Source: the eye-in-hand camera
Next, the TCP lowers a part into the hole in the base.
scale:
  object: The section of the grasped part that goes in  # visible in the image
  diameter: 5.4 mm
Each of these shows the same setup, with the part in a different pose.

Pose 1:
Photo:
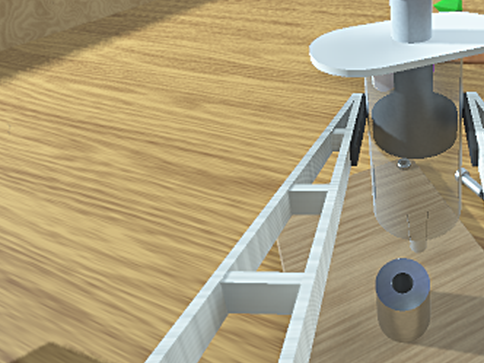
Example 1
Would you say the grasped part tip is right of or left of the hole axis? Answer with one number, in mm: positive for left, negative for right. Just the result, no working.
-4.6
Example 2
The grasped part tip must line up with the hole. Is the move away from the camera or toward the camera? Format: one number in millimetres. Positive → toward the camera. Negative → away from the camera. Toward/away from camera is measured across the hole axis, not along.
2.7
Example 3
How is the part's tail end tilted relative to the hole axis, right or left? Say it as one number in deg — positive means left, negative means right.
0
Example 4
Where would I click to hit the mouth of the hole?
(402, 282)

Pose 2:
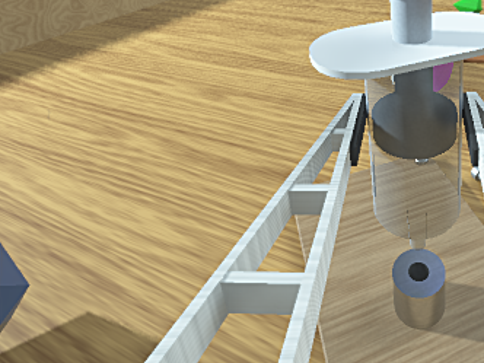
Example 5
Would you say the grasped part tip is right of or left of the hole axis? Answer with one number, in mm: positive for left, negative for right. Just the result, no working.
0.0
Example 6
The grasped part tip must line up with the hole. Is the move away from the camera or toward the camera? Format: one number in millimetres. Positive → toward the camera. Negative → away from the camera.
0.0
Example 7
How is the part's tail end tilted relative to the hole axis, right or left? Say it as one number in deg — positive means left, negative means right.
0
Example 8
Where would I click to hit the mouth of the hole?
(418, 271)

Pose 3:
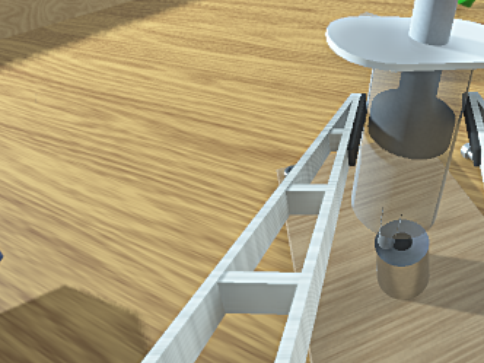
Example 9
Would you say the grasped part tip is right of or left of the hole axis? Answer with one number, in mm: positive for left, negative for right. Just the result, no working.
4.3
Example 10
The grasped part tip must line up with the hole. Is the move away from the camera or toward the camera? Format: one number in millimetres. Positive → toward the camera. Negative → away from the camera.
-0.7
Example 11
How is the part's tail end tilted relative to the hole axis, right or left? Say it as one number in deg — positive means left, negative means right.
-12
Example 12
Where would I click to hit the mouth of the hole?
(401, 241)

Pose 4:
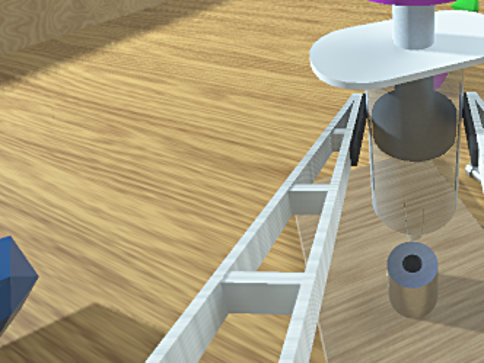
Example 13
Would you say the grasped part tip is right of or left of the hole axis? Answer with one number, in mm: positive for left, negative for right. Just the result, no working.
-0.9
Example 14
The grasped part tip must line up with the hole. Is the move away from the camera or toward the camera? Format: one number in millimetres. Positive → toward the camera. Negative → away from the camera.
-0.9
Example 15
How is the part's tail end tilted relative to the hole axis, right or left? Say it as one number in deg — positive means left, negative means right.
-1
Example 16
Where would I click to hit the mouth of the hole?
(412, 263)
